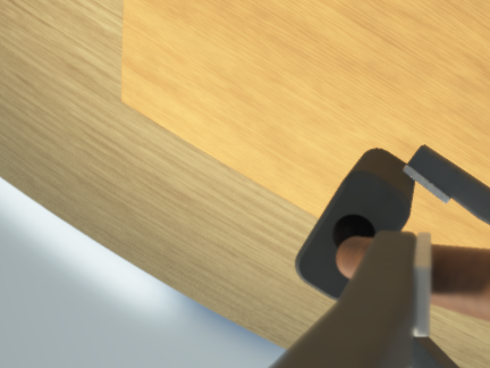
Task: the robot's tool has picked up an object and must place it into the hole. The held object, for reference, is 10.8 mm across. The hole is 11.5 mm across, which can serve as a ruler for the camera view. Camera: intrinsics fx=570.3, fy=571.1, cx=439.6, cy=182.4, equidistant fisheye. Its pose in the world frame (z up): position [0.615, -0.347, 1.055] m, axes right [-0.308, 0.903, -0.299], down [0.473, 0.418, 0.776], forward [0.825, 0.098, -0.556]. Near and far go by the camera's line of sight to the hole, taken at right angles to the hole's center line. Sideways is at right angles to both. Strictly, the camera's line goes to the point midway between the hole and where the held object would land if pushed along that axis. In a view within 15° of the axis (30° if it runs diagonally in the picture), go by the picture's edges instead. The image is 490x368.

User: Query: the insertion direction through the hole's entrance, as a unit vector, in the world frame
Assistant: [0.71, 0.00, -0.70]

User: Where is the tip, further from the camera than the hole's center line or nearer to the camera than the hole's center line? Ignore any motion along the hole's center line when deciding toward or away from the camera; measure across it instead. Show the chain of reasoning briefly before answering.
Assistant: Tip at x=356, y=258, hole at x=354, y=235
Gap along the axis ≈ 4.4 mm
Pushed straight in, it lands at x=358, y=252
Its miss has a component of 13.9 px further from the camera
Scale that way ≈ 3.63 px/mm
Offset = 13.9 / 3.63 = 3.8 mm
Answer: further

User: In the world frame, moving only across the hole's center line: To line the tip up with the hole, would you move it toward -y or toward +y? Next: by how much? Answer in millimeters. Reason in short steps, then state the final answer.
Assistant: Move to the right ≈ -2.7 mm, along [-0.02, 1.00, -0.02]
Move further from the camera ≈ -3.8 mm, along [0.70, 0.03, 0.71]
y: -2.7 × 1.0 + -3.8 × 0.03 = -2.8 mm
Answer: -y, 2.8 mm

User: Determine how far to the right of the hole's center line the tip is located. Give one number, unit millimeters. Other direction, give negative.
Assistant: 2.7

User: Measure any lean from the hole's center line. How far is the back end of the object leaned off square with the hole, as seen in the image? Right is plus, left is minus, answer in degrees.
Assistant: 17°

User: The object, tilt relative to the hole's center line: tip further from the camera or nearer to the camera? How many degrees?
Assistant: further, 25°

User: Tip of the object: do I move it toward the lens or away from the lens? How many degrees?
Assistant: Toward the lens, 25°

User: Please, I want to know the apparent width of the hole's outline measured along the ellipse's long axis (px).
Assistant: 44 px

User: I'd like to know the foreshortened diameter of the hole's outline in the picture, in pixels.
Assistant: 42 px

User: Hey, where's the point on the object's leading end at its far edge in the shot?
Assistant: x=351, y=276

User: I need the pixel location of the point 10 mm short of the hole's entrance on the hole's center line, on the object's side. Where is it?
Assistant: x=348, y=247

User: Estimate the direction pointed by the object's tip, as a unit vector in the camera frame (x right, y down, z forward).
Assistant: [-0.44, 0.06, 0.89]

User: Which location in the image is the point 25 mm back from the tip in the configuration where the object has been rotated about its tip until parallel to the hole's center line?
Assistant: x=341, y=297
